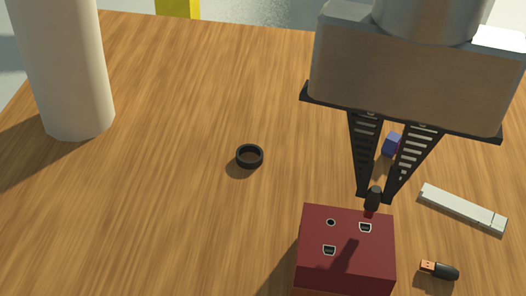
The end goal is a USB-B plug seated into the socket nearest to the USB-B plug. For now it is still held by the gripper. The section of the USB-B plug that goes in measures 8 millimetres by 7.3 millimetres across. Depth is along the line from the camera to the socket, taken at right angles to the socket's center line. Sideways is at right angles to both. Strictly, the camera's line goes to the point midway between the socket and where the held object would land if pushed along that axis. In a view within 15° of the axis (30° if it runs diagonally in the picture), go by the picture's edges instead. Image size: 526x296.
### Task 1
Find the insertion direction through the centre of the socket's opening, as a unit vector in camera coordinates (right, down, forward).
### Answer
[-0.05, 0.71, 0.70]

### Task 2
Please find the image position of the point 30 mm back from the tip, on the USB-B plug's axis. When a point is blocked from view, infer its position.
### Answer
(375, 191)

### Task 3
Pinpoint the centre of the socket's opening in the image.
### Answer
(365, 227)

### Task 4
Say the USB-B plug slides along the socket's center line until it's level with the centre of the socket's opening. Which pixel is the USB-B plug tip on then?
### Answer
(365, 224)

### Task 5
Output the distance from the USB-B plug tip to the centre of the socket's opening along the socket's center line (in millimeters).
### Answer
12.1 mm

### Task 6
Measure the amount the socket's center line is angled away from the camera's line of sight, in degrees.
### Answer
39 degrees

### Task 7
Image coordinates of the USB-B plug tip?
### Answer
(367, 215)

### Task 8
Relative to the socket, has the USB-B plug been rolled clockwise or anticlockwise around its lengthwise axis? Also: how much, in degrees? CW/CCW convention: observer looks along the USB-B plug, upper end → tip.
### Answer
Hard to tell from this view: somewhere between 21 degrees clockwise and 11 degrees anticlockwise. A closer look or another angle would help.

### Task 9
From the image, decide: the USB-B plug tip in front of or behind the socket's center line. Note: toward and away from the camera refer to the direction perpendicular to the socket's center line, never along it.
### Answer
Behind

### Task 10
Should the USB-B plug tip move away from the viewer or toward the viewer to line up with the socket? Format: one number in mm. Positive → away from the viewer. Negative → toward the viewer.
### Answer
-3.2
